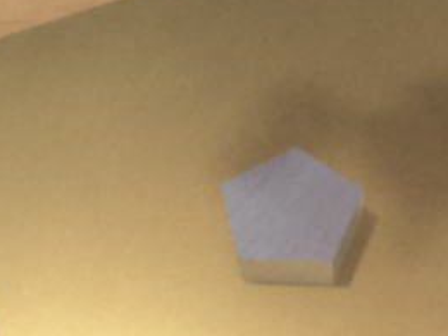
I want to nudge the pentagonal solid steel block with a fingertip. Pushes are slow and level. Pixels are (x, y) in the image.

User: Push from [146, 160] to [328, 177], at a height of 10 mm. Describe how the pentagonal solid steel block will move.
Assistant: It slides, and turns clockwise by about 30° (seen from above).
